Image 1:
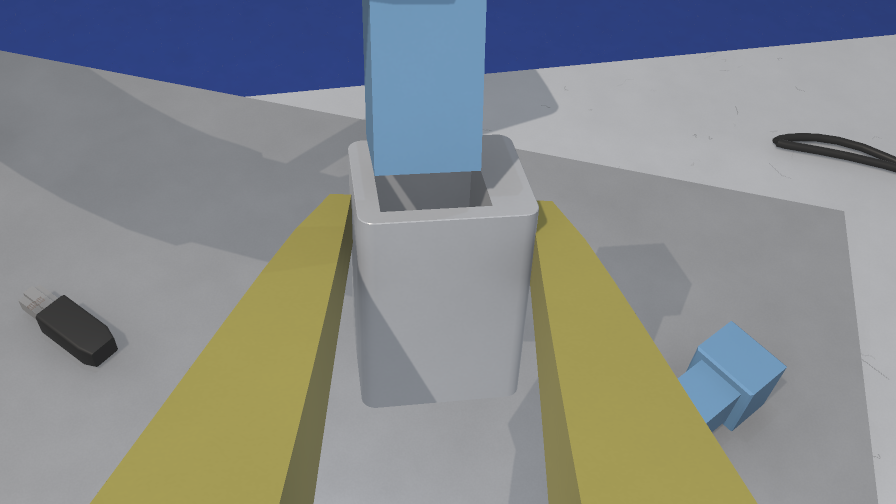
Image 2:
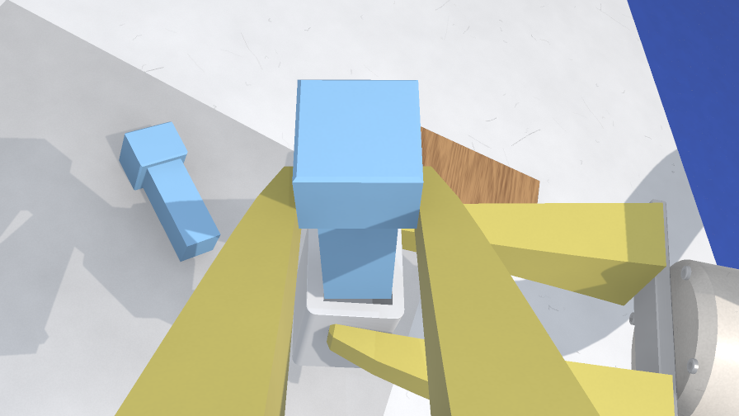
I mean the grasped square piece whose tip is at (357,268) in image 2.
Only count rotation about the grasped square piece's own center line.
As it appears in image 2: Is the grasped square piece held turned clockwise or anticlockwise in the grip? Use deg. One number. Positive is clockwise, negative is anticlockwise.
0
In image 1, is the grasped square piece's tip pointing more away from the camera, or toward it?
Away
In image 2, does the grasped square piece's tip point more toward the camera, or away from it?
Away
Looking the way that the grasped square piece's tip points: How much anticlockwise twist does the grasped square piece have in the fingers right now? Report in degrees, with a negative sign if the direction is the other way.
0
